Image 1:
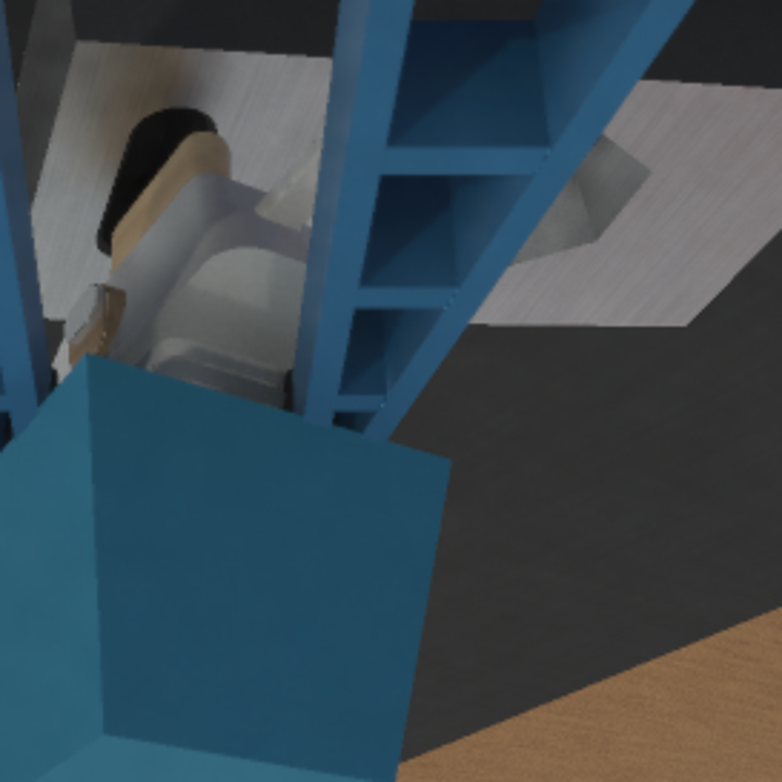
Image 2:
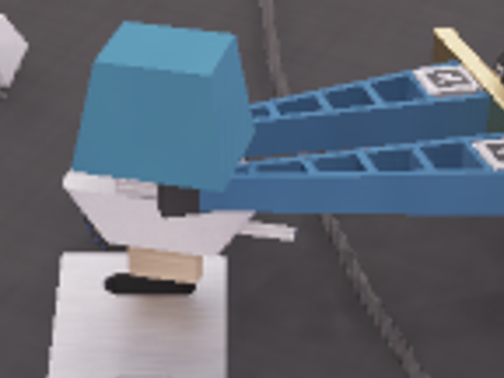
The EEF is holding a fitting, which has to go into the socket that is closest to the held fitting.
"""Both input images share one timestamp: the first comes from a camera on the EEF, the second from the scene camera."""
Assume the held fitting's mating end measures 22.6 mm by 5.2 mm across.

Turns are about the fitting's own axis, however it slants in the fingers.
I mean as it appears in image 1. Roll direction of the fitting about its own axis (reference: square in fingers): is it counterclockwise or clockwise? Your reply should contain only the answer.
clockwise
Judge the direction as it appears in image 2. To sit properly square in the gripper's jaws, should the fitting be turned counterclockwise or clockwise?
counterclockwise
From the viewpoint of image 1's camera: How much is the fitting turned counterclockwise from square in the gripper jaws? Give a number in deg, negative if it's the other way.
-28
